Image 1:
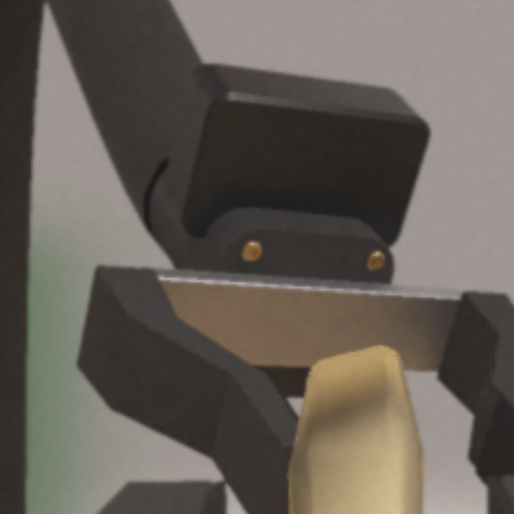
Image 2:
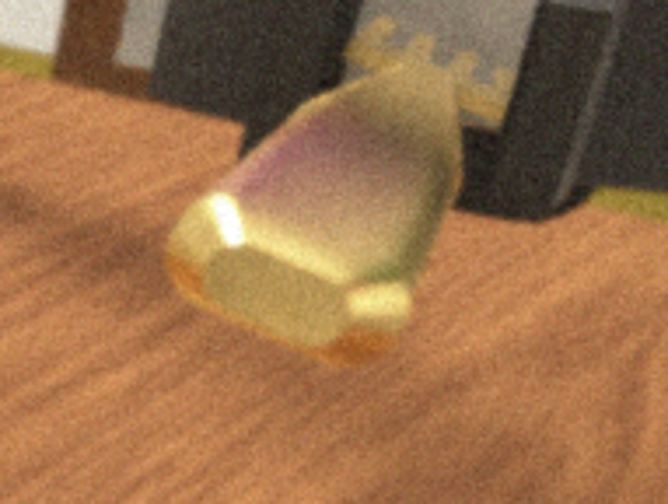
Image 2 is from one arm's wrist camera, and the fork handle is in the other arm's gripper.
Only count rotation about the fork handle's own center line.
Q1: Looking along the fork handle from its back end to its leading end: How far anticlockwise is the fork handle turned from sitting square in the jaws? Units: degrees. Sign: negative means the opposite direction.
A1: 13
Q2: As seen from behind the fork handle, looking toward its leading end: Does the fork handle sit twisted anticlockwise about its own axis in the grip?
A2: yes
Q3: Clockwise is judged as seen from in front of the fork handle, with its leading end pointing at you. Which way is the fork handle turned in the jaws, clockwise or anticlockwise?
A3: clockwise
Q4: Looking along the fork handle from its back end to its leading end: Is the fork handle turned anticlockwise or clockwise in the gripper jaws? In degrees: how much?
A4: anticlockwise, 13°
